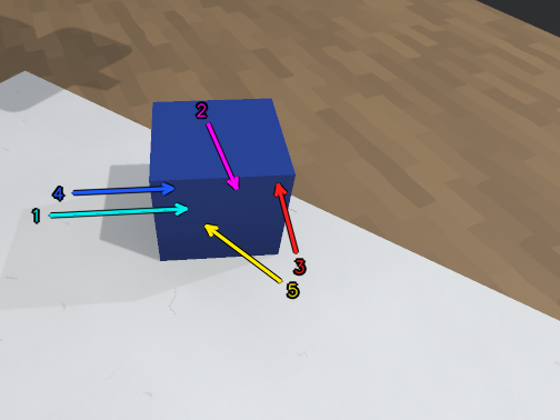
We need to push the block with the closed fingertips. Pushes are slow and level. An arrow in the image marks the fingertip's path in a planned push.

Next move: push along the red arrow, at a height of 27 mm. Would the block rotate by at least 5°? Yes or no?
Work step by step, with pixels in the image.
The push goes from [295, 251] to [278, 185].
In the image, it goes mostly up.
The center of mass is at [216, 179].
The push's line passes right of the center of mass.
Pushing up, right of the center of mass, turns it counterclockwise.
Answer: Yes
